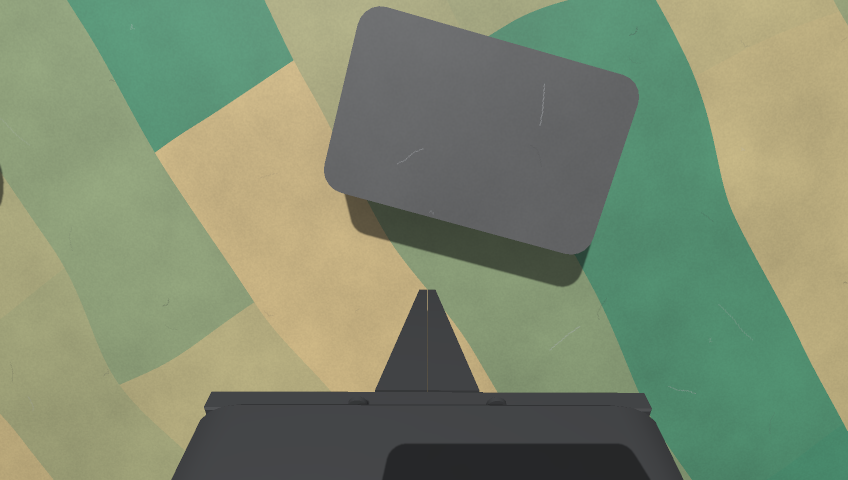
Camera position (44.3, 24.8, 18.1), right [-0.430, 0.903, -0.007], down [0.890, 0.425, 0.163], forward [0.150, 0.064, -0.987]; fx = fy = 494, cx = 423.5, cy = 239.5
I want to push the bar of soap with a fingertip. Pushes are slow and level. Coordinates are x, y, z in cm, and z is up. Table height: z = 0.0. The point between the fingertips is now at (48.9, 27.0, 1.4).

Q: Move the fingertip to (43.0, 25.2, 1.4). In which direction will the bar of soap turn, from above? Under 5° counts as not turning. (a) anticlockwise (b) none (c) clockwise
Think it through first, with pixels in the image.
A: The push goes from (427, 306) to (454, 128).
In the image, it goes mostly up.
The center of mass is at (475, 136).
The push's line passes left of the center of mass.
Pushing up, left of the center of mass, turns it clockwise.
Answer: c

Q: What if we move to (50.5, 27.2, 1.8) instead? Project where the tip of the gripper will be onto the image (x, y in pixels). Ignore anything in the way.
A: (412, 351)

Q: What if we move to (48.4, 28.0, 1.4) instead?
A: (457, 305)

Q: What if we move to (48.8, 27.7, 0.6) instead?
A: (445, 305)

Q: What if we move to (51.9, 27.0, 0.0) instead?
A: (393, 364)
